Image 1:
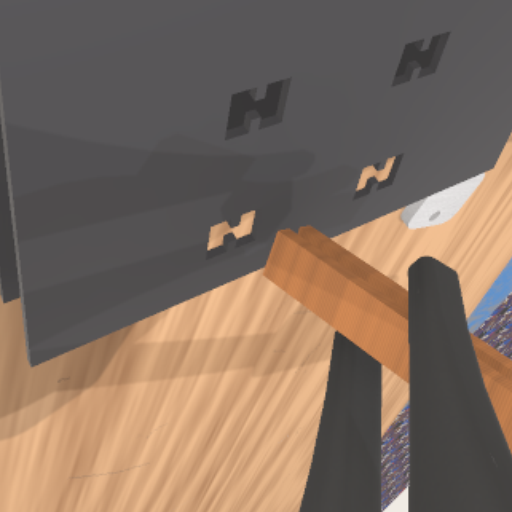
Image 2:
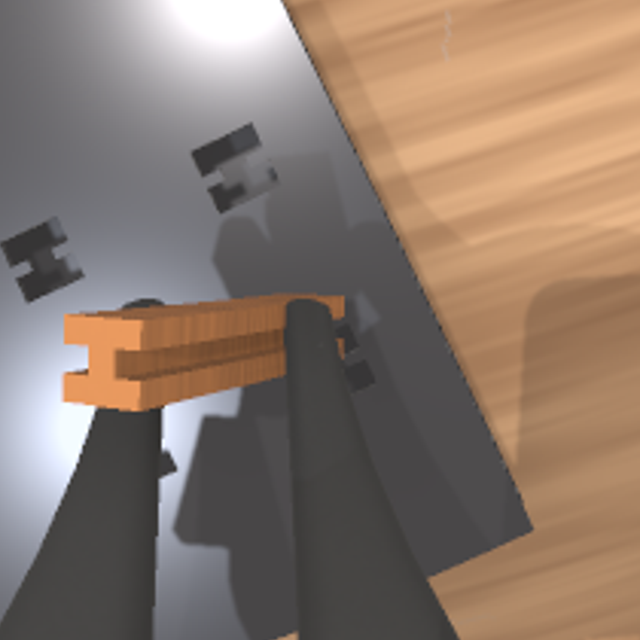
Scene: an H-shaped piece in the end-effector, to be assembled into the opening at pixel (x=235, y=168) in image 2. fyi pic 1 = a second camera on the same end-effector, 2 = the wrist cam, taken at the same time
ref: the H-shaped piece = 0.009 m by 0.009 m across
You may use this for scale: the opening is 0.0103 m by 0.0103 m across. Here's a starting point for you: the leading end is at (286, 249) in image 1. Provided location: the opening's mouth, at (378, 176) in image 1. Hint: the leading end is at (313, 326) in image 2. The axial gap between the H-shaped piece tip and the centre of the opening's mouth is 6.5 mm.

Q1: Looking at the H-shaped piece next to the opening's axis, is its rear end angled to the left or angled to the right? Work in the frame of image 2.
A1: Left
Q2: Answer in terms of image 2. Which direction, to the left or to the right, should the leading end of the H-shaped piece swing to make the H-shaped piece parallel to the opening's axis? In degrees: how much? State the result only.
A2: 19° left
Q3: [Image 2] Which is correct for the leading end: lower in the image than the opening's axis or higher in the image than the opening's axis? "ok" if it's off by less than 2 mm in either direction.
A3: Lower
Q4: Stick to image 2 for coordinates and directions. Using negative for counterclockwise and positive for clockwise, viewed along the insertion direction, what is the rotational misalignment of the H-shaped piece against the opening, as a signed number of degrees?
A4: +26°
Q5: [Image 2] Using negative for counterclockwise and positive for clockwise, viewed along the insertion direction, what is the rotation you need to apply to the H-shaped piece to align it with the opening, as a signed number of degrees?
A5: -26°
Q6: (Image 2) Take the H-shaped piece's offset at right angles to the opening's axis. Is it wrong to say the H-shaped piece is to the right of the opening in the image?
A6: No
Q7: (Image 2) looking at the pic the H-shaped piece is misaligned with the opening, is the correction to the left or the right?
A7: to the left
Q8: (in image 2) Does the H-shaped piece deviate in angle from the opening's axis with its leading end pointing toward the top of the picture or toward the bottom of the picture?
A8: Down
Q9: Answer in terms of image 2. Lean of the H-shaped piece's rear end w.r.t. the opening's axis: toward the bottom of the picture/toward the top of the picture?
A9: Up
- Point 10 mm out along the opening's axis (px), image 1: (406, 212)
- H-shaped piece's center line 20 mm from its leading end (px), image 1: (367, 306)
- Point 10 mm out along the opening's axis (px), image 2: (226, 169)
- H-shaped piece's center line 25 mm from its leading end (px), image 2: (235, 340)
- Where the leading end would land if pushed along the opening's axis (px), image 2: (316, 319)
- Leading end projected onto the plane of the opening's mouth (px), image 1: (269, 223)
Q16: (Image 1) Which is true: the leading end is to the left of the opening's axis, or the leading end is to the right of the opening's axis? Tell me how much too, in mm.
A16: 22 mm left
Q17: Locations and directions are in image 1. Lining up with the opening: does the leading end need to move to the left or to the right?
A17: Right
